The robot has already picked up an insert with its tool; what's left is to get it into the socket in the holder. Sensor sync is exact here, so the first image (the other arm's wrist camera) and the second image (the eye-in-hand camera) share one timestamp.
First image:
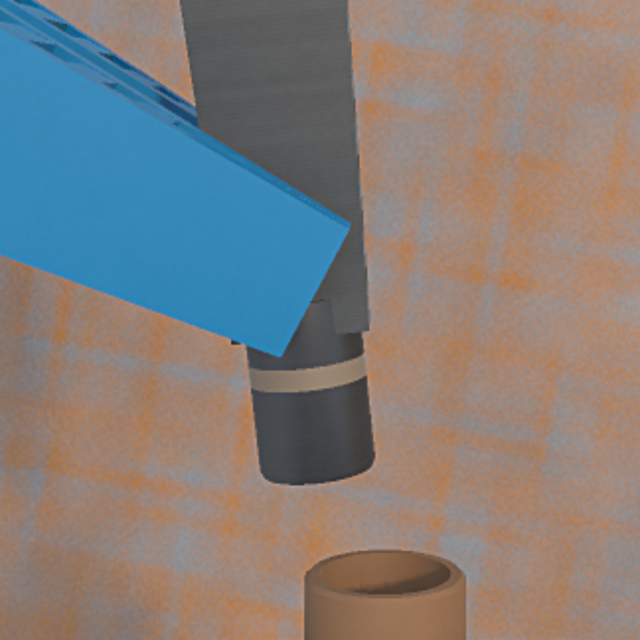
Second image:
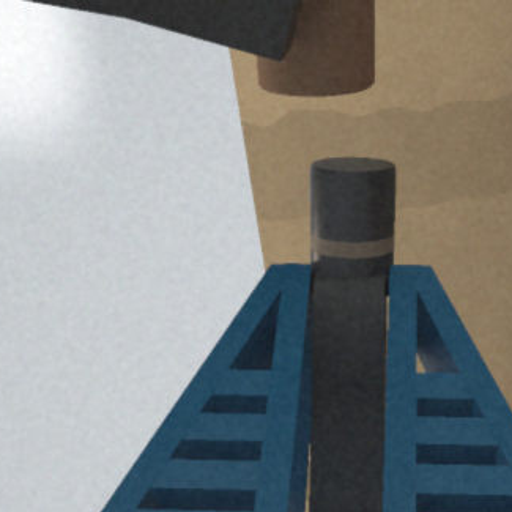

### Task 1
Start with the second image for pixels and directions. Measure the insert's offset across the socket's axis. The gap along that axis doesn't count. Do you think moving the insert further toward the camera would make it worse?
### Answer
Yes

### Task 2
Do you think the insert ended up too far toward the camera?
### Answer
Yes

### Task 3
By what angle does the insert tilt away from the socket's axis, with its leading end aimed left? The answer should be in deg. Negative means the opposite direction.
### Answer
-2

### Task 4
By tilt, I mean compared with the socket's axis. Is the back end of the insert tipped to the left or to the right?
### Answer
left

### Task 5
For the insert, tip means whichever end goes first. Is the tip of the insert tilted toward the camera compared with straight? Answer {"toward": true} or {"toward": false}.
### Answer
{"toward": false}

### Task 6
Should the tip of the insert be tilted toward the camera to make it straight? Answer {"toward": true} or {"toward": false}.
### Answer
{"toward": true}

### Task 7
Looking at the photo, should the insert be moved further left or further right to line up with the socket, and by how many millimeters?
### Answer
Further left, 4.1 mm

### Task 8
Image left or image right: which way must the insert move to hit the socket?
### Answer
Image left
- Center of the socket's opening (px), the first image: (385, 572)
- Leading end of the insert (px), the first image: (318, 468)
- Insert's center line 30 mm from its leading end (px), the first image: (281, 127)
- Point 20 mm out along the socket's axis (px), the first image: (385, 338)
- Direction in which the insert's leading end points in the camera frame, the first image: [0.10, 0.99, 0.09]
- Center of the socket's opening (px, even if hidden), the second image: (316, 85)
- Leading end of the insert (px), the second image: (353, 164)
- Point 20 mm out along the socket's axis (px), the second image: (321, 244)
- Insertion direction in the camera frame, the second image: [-0.01, -0.88, -0.48]
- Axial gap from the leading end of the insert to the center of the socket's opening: 7.8 mm
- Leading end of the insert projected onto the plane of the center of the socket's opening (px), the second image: (352, 95)
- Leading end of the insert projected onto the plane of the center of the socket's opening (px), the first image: (318, 556)

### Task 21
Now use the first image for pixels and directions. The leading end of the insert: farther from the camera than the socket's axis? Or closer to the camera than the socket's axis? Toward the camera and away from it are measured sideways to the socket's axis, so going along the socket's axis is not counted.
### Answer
Farther
